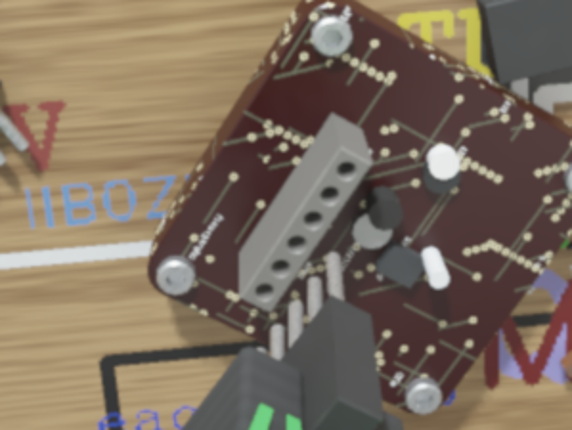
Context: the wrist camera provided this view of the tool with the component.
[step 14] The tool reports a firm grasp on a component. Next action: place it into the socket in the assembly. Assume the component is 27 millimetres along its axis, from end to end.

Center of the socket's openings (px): (305, 232)
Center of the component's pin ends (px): (286, 318)
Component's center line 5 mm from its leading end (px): (286, 345)
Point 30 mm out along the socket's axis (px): (324, 373)
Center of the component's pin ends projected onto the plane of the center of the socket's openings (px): (282, 262)
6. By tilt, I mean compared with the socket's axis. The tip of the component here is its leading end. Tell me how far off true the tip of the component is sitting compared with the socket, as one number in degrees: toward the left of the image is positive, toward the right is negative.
-4°
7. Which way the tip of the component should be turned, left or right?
It should be turned to the left.
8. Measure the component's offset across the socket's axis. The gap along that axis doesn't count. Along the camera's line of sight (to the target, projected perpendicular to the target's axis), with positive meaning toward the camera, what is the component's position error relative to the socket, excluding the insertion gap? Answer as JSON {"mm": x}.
{"mm": -4.9}
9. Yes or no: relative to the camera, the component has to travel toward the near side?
Yes
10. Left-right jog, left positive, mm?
-4.2 mm
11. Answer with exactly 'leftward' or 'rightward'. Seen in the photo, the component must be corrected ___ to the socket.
rightward
